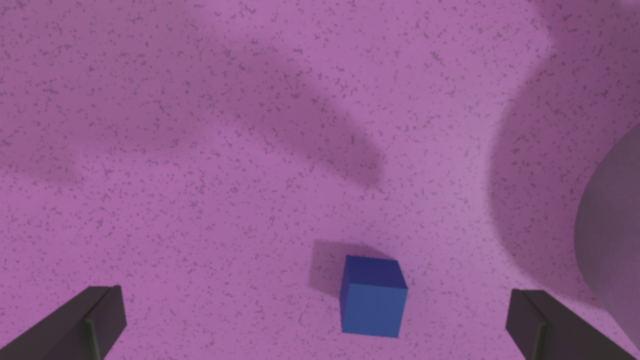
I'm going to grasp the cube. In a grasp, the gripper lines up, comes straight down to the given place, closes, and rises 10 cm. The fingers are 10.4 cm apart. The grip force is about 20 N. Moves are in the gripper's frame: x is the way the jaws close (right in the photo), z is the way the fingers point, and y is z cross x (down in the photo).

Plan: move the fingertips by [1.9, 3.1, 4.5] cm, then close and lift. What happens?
It's held firmly, and lifts cleanly.

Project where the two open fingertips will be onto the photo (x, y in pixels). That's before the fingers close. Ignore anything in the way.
[232, 306] and [494, 308]

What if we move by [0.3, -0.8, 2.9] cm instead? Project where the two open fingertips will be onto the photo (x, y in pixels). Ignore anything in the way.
[168, 232] and [482, 234]

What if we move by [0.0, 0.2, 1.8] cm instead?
[150, 277] and [482, 279]

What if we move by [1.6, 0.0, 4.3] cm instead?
[219, 236] and [501, 238]

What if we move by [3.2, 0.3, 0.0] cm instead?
[244, 315] and [623, 318]
